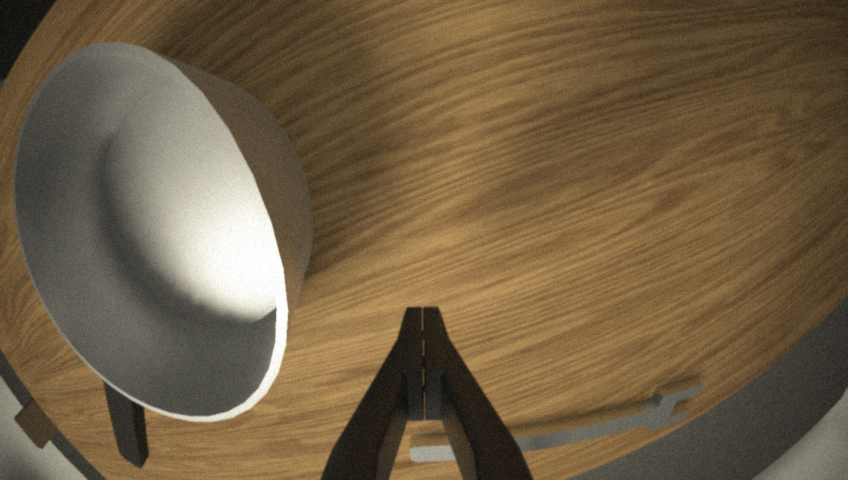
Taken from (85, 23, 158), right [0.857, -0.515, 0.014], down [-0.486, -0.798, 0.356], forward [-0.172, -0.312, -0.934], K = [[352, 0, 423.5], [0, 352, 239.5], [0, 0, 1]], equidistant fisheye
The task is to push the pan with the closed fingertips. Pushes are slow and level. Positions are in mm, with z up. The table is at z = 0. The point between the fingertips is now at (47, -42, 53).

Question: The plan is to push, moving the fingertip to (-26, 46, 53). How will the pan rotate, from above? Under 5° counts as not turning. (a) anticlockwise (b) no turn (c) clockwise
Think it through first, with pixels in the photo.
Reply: The push goes from (422, 331) to (150, 236).
In the photo, it goes mostly left.
The center of mass is at (161, 238). Projected to the push's height, it's at (124, 262).
The push's line passes above the center of mass.
Pushing left, above the center of mass, turns it counterclockwise.
Answer: a
